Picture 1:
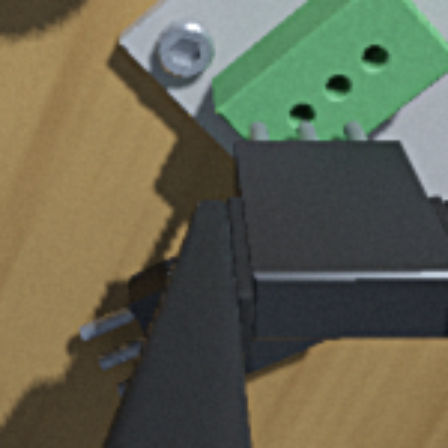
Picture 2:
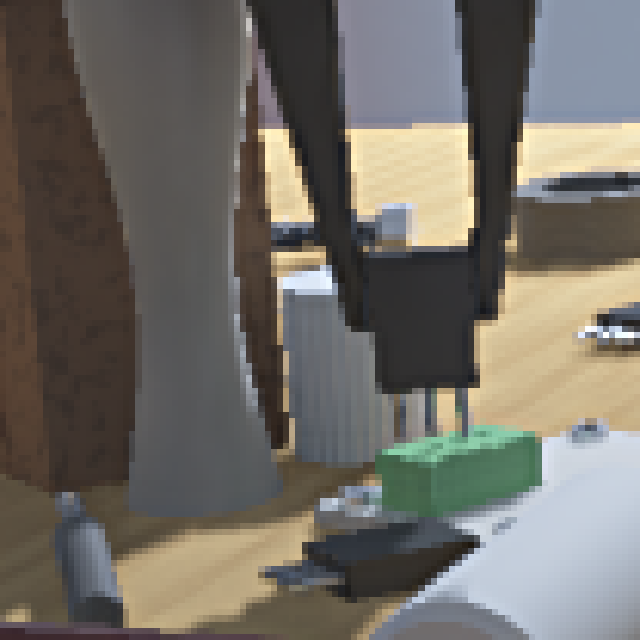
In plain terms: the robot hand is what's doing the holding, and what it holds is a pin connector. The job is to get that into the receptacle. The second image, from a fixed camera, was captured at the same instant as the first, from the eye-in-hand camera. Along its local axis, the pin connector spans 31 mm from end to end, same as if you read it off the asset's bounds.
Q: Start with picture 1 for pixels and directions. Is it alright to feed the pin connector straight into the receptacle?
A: No. Roll the pin connector 41.5° counterclockwise, as seen from its rear end. Shift the pin connector 4.8 mm right and 2.5 mm toward the camera. Then guide it straight in.
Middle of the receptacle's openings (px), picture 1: [337, 88]
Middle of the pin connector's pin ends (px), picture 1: [305, 129]
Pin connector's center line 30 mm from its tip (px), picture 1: [356, 304]
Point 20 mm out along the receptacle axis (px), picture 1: [375, 181]
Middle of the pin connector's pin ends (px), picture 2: [433, 436]
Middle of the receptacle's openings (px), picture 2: [457, 441]
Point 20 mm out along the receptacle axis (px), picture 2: [447, 321]
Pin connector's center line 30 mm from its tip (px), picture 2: [418, 253]
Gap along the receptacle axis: 2.1 mm
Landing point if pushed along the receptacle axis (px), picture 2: [434, 449]
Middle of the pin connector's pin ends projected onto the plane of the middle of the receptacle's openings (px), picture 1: [302, 121]
